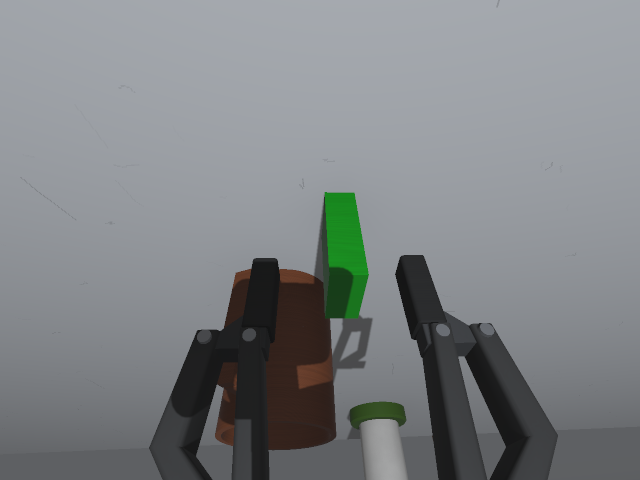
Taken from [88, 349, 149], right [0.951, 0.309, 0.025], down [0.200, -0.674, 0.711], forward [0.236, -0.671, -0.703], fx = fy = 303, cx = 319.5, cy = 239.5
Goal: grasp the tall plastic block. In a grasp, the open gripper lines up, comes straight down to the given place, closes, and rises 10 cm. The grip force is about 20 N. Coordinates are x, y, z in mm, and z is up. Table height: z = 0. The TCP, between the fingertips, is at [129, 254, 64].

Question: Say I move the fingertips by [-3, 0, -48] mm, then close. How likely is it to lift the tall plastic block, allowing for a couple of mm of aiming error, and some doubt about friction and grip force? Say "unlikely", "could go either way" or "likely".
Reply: unlikely
